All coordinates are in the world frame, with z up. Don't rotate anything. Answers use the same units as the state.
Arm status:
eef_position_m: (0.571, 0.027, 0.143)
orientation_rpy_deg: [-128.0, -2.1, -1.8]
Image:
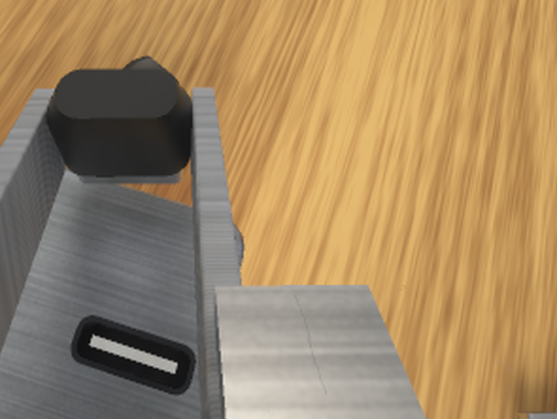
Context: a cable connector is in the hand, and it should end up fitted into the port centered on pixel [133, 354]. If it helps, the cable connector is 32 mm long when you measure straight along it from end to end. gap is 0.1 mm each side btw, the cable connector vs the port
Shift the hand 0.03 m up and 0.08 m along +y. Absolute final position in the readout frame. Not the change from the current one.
(0.571, 0.107, 0.173)
